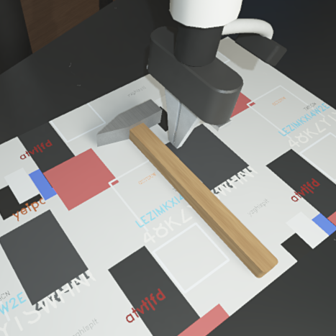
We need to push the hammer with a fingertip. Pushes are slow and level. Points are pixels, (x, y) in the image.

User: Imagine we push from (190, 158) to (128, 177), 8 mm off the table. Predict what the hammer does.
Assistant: It slides, and turns clockwise by about 50° (seen from above).
